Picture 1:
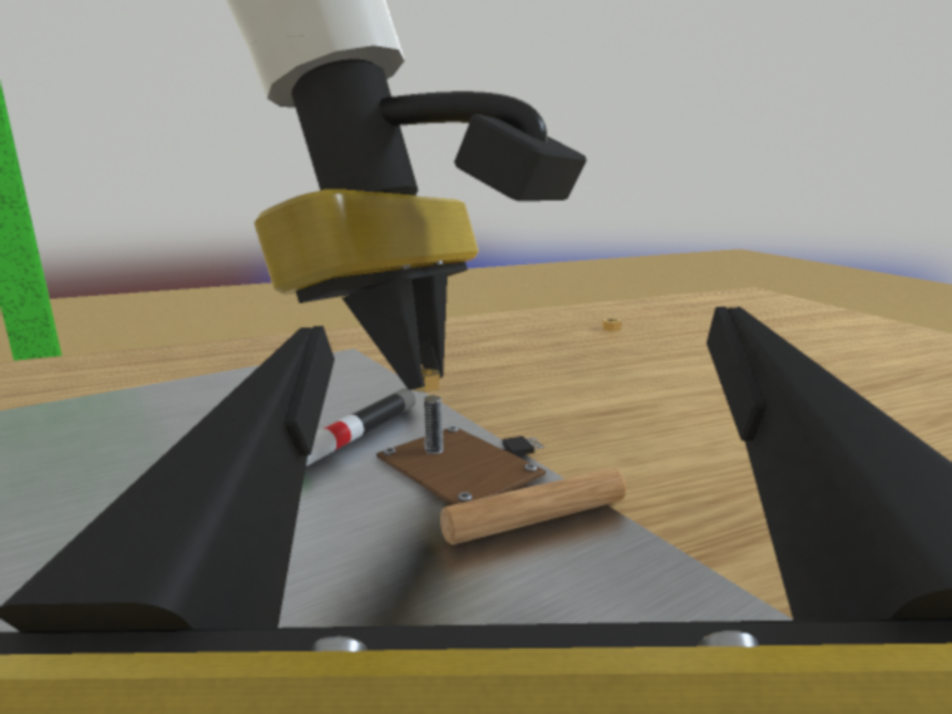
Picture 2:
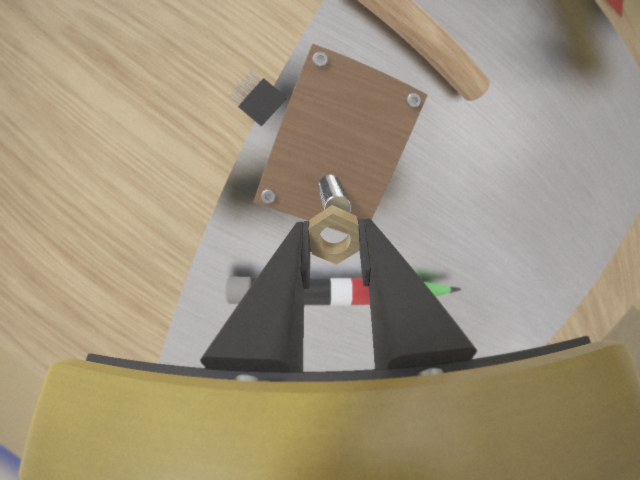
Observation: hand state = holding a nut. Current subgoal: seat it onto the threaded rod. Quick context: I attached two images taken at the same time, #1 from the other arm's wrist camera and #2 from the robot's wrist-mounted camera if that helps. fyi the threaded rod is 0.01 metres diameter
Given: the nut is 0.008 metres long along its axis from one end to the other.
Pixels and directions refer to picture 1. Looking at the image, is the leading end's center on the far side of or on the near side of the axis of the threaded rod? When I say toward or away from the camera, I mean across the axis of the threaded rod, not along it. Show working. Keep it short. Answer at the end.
Picture 1: leading end at (423, 387), threaded rod at (432, 398)
Picture 2: leading end at (334, 229), threaded rod at (337, 208)
Let g be the gap along the axis, d the offset away from picture 1's camera, and s the offset to the right in picture 1
s ≈ -4.3 mm
In picture 1 it looks 5.7 mm out along the axis: 0.93 g + 0.36 d = 5.7
In picture 2 it looks -3.7 mm across the axis (right is positive): -0.97 d - 0.23 s = -3.7
Solving: g = 4.3 mm, d = 4.8 mm
Answer: Far side
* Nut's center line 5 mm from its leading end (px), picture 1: (424, 378)
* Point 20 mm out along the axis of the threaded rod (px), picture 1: (431, 362)
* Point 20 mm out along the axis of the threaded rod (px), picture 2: (345, 231)
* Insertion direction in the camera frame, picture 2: [-0.05, -0.43, 0.90]
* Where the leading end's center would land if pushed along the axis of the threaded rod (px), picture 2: (332, 224)
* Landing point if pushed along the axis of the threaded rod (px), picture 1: (424, 395)
